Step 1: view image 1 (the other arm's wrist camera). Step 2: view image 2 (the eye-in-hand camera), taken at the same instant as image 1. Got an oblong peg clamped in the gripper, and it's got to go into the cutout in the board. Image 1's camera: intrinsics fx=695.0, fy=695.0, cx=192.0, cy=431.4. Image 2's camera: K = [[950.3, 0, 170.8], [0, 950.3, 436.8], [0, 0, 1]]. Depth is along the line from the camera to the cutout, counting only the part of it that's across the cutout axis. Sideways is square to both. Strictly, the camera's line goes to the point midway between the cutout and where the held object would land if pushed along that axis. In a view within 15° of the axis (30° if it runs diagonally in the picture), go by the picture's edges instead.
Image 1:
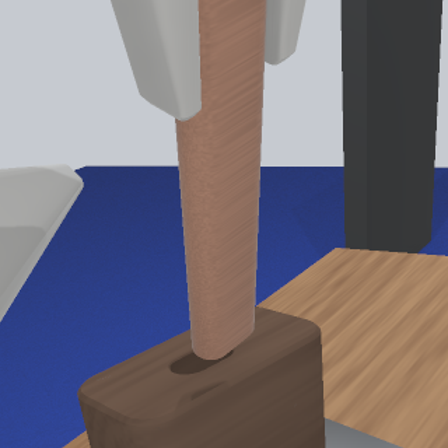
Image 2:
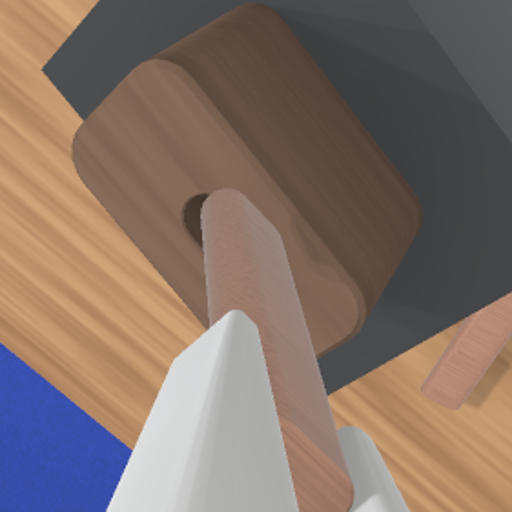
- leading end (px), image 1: (223, 336)
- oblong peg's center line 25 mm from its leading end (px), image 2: (253, 293)
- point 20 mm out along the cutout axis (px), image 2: (169, 290)
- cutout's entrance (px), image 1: (201, 358)

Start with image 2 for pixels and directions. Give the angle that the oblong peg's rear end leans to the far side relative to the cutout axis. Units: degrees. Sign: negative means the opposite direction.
-20

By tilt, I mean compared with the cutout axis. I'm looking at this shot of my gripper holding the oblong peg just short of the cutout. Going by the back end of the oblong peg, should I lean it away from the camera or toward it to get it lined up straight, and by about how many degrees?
Away from the camera, 20°
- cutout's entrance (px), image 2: (220, 237)
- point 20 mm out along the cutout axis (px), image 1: (189, 268)
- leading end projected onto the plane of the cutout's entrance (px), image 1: (227, 368)
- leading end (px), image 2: (241, 229)

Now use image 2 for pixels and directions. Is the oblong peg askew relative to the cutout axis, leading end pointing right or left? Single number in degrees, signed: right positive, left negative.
-16

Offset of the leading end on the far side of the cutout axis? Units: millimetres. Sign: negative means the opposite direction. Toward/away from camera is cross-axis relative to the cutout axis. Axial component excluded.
-8.3
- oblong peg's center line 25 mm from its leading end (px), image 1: (221, 240)
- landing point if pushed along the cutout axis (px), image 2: (258, 211)
